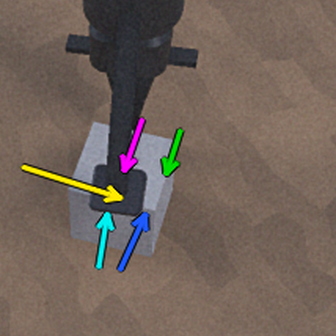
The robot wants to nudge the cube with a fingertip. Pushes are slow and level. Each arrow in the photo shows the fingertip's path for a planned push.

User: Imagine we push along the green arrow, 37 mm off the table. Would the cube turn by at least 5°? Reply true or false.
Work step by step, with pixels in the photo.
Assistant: The push goes from (180, 131) to (166, 173).
In the photo, it goes mostly down.
The center of mass is at (122, 190). Projected to the push's height, it's at (123, 184).
The push's line passes right of the center of mass.
Pushing down, right of the center of mass, turns it clockwise.
Answer: true
